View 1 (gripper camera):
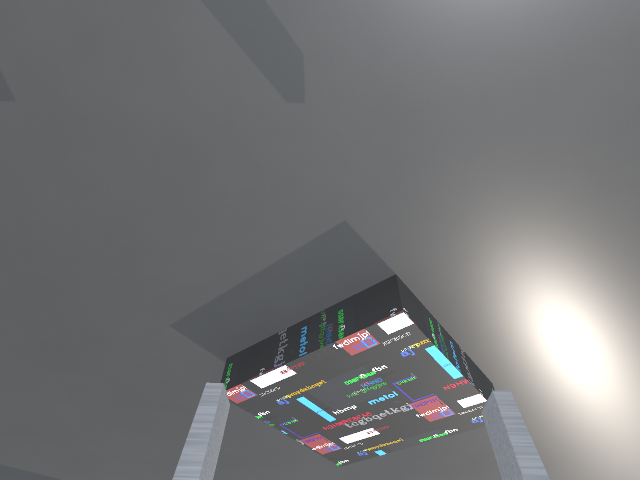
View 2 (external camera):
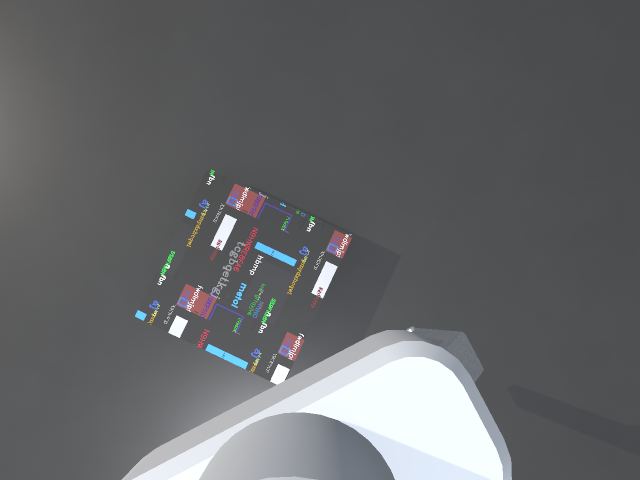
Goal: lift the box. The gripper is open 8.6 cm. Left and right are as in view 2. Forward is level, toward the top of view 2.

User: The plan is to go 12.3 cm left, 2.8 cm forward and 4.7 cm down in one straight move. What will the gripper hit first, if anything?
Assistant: The box
